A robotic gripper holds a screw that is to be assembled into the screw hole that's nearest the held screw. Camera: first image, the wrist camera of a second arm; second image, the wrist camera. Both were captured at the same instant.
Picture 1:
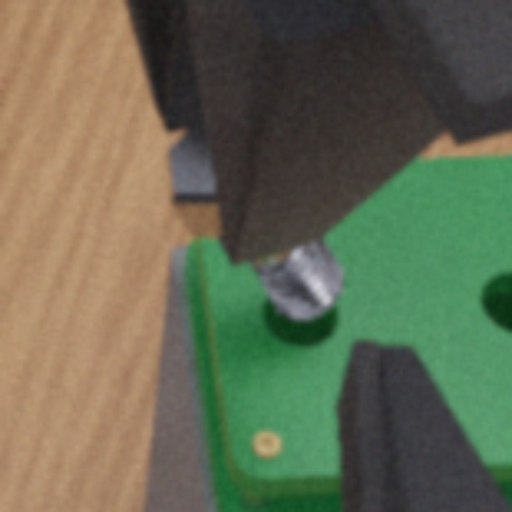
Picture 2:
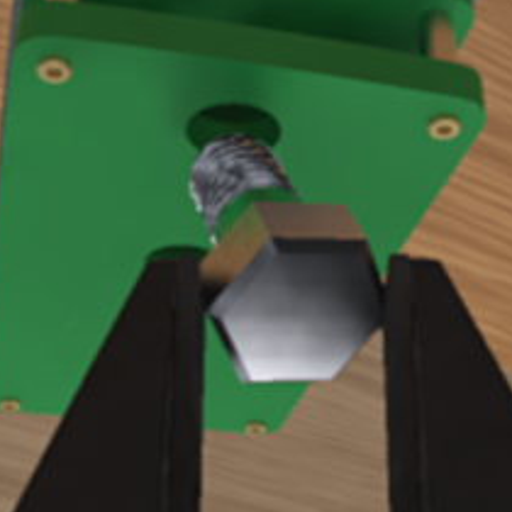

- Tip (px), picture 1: x=311, y=291
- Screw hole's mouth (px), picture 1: x=300, y=314
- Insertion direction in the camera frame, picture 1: [-0.05, 0.45, 0.89]
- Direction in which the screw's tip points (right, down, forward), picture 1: [0.47, 0.48, 0.74]
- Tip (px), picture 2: x=232, y=172
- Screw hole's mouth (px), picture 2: x=233, y=131
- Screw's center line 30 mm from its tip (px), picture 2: x=295, y=297
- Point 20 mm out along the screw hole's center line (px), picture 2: x=230, y=263
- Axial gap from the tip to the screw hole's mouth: 5.8 mm
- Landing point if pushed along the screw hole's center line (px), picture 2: x=233, y=136
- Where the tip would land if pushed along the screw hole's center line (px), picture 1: x=306, y=313
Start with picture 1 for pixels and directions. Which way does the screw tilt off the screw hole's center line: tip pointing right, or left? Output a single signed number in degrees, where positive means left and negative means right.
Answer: -31
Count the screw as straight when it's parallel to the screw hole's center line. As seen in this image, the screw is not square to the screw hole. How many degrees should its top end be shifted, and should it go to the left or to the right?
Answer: 31 degrees, to the right
